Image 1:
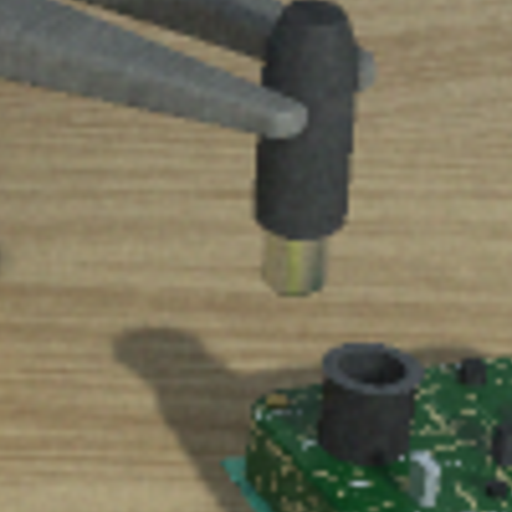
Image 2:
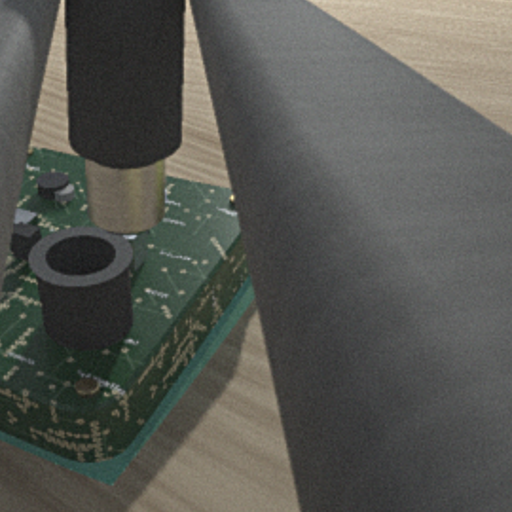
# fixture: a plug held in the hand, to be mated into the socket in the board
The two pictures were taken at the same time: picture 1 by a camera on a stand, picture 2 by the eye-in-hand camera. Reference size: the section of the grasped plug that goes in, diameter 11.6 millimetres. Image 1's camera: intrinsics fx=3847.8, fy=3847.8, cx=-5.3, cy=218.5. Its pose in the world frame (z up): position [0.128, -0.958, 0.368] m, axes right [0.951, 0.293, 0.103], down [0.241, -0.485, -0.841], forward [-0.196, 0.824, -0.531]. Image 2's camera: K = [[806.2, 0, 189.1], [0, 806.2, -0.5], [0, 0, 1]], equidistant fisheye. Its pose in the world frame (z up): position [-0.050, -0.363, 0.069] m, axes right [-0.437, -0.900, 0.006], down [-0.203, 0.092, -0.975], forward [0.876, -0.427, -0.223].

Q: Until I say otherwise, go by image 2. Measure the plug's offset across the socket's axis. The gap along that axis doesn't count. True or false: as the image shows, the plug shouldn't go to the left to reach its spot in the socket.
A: False
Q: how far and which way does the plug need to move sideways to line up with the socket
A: 7.8 mm left
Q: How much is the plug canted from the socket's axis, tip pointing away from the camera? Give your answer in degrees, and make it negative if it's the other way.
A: +1.0
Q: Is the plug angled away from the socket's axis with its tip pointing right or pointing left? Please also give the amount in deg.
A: Left, 3.2 degrees
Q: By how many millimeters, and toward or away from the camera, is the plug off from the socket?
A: 13.2 mm toward the camera.
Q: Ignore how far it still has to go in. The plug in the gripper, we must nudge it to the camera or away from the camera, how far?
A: Away from the camera, 13.2 mm.
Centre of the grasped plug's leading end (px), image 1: (294, 285)
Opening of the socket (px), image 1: (372, 368)
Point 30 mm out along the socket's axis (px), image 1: (393, 215)
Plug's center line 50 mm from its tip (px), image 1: (313, 27)
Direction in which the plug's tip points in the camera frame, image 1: [-0.03, 0.87, 0.50]
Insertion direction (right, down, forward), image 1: [-0.07, 0.88, 0.46]
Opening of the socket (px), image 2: (80, 255)
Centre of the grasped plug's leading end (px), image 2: (126, 220)
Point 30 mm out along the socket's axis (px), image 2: (63, 97)
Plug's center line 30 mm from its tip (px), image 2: (124, 32)
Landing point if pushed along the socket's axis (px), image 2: (132, 297)
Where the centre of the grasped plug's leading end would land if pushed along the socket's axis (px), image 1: (285, 360)
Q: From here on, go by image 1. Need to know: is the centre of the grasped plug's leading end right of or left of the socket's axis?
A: Left
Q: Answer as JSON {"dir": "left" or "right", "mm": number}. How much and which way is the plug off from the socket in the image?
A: {"dir": "left", "mm": 15.3}
